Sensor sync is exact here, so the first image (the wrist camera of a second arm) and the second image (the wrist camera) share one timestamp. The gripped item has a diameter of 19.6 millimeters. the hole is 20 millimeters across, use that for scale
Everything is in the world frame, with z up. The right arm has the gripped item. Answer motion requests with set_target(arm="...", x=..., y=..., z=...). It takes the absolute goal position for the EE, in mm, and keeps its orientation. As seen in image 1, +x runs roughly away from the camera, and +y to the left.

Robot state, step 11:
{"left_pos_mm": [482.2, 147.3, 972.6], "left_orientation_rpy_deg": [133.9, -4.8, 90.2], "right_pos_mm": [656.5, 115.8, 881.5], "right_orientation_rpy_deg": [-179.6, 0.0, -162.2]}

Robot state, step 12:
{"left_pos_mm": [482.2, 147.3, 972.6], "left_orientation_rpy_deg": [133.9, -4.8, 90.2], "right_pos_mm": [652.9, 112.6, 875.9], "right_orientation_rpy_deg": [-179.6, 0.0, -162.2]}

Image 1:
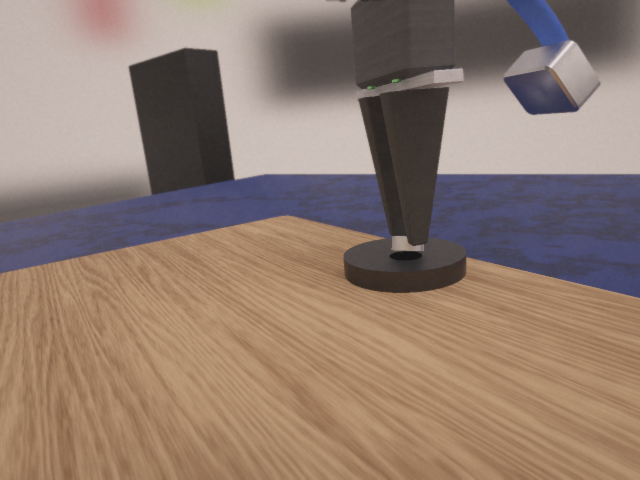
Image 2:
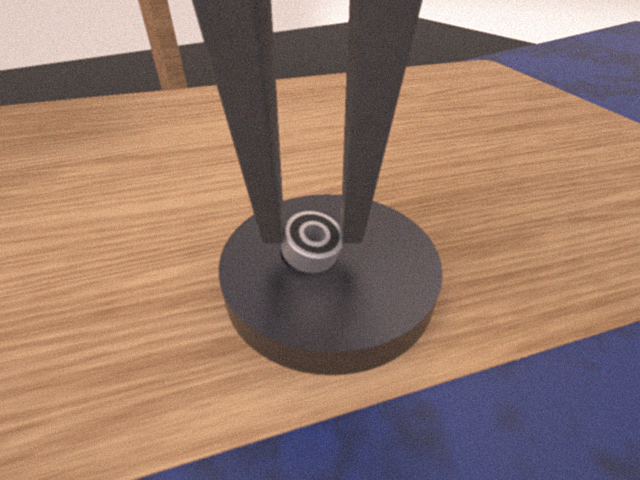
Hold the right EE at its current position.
set_target(arm="right", x=652.9, y=112.6, z=875.9)
